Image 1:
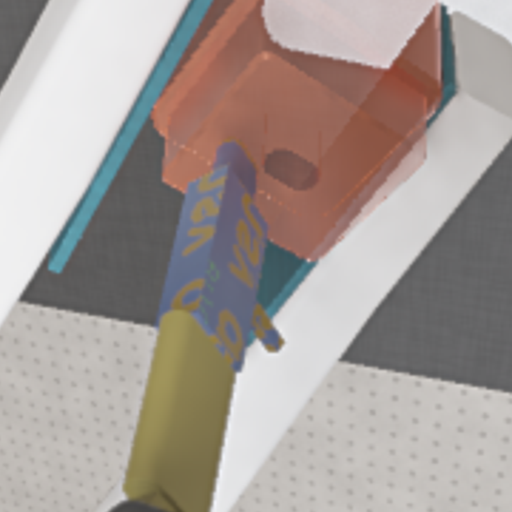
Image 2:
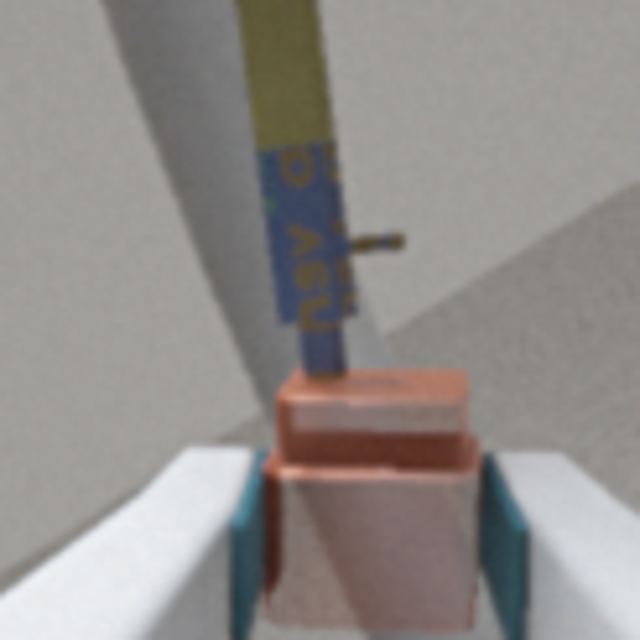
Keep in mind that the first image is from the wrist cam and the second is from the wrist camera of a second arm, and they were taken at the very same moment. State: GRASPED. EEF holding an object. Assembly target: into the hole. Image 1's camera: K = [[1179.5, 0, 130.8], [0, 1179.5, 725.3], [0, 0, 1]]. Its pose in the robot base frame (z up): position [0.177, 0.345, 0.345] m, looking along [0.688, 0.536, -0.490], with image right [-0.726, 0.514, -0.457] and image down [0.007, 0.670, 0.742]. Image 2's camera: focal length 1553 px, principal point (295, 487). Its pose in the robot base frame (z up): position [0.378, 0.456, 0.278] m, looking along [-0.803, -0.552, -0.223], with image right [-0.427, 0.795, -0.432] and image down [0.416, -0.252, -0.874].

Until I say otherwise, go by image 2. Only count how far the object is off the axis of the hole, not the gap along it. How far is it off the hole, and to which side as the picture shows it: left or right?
5 mm to the left

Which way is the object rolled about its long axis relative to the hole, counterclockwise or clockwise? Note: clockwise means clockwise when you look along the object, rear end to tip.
Clockwise

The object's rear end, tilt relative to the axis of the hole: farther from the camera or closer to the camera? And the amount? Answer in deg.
Farther, 2.2 deg

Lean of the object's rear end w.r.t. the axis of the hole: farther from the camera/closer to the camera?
Farther

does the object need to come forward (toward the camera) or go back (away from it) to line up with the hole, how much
back, 1 mm

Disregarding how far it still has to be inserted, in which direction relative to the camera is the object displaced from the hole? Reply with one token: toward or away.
toward
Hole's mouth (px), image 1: (291, 170)
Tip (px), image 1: (238, 158)
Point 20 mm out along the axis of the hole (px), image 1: (285, 345)
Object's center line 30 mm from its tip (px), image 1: (187, 407)
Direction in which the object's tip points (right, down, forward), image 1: [0.18, -0.88, 0.45]
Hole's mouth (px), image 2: (376, 382)
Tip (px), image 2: (326, 379)
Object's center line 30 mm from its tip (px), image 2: (287, 82)
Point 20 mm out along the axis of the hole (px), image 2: (377, 186)
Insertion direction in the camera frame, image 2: [0.01, 0.97, 0.26]
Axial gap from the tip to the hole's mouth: 0.000 m
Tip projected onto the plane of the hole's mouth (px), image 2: (326, 384)
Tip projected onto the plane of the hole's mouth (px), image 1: (238, 154)

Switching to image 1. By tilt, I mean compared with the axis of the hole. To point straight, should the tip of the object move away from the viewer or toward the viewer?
toward
